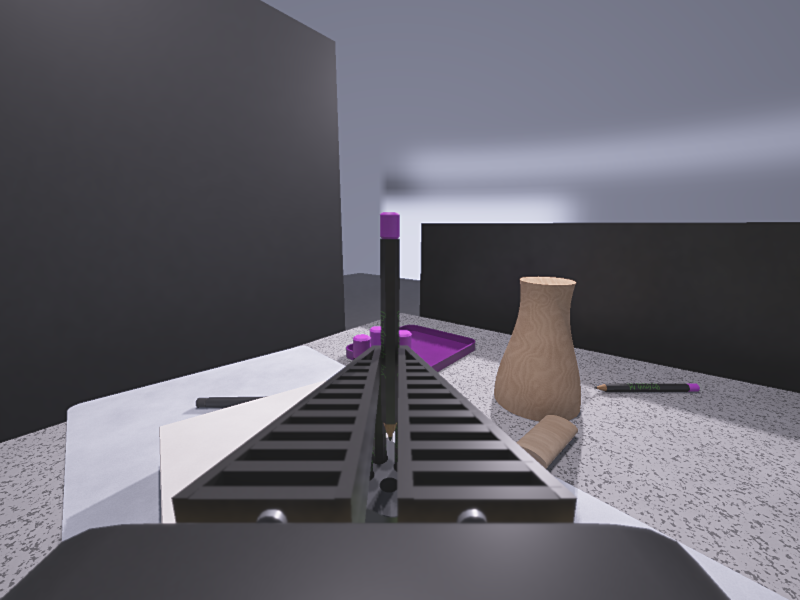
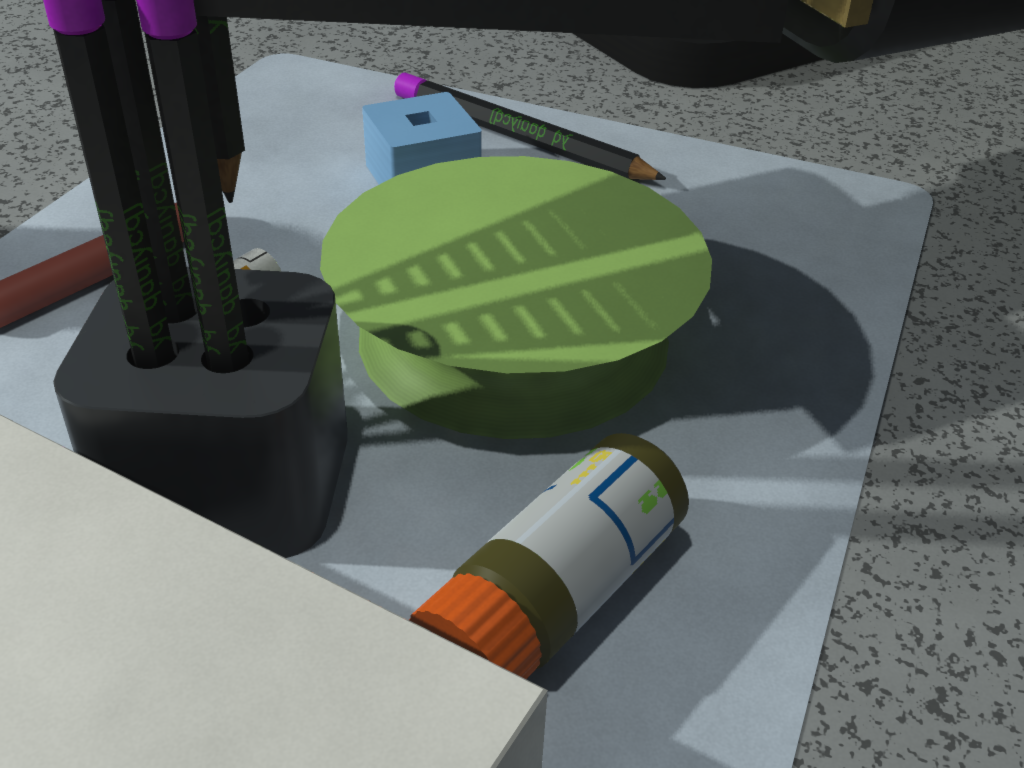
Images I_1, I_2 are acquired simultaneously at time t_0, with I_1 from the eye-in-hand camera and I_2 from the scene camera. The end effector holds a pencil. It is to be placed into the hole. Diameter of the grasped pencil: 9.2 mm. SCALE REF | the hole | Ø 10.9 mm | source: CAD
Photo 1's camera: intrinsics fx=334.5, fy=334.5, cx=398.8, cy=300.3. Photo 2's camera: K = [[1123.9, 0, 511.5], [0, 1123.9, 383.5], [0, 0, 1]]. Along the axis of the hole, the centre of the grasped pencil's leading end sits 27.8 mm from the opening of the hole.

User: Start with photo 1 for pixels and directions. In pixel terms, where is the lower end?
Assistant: [390, 440]
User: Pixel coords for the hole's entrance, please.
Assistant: [389, 484]
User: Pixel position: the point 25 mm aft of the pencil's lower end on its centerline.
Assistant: [390, 397]
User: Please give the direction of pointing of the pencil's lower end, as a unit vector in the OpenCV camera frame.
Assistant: [0.00, 0.97, 0.22]
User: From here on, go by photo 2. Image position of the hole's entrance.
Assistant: [245, 312]
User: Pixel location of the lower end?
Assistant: [230, 201]
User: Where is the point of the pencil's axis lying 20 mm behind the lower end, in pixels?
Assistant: [216, 112]
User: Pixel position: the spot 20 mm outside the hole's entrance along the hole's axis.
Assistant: [233, 236]
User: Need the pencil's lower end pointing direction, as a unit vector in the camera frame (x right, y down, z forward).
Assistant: [-0.03, 0.77, 0.64]
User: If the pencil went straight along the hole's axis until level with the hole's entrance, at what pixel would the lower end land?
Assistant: [247, 310]
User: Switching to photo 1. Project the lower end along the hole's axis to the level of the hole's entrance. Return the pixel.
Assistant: [390, 485]
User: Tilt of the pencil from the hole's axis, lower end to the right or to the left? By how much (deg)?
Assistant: 0°
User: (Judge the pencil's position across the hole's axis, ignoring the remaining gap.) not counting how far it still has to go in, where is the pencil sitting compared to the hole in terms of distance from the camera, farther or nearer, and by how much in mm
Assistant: nearer, 0.6 mm
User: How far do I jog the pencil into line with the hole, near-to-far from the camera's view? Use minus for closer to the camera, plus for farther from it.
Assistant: +0.6 mm
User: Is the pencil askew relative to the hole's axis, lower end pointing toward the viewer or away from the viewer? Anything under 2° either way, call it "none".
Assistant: none
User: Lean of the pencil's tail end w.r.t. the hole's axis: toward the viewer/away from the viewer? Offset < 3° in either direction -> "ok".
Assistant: ok
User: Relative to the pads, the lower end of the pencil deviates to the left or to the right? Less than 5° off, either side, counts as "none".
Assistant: none
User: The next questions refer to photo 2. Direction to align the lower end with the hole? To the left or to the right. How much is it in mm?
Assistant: 0.5 mm left
